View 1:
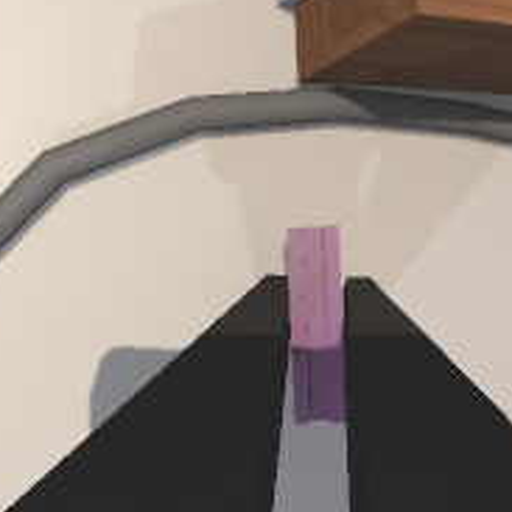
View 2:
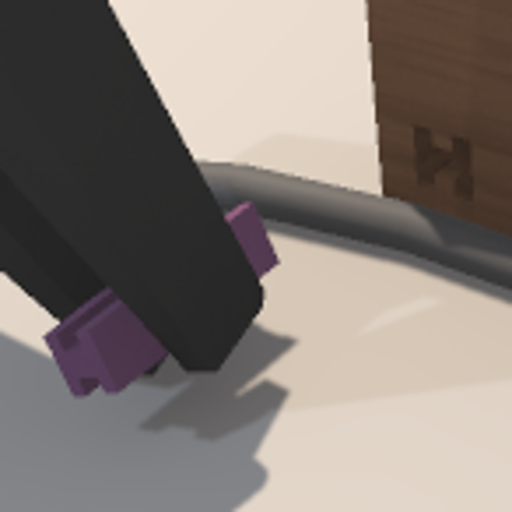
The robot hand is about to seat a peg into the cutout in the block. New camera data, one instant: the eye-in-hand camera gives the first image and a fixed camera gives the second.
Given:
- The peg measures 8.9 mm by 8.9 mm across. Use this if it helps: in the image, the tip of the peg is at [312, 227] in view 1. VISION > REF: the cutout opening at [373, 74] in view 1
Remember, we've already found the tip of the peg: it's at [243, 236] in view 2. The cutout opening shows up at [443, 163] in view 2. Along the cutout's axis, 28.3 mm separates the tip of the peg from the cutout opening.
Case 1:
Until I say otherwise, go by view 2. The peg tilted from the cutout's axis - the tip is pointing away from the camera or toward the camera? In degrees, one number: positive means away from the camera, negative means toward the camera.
0.0
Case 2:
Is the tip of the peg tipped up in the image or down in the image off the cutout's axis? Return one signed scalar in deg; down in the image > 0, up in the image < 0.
0.0
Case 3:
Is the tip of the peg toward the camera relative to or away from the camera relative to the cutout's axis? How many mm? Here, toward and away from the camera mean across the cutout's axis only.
Away, 9.9 mm
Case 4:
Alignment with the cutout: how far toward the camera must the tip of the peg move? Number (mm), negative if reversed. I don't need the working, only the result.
9.9
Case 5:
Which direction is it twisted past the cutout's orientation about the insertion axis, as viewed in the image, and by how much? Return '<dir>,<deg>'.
counterclockwise,22.9
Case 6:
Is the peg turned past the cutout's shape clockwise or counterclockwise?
counterclockwise
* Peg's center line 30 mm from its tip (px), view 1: [319, 395]
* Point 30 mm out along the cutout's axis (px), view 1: [381, 234]
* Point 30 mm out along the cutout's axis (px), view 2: [317, 267]
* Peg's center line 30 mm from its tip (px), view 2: [101, 348]
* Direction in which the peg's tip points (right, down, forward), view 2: [0.57, -0.58, 0.59]
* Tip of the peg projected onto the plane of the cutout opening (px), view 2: [364, 140]
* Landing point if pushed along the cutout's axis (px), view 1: [305, 70]
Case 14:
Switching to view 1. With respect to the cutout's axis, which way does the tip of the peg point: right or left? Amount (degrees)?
0.0 degrees
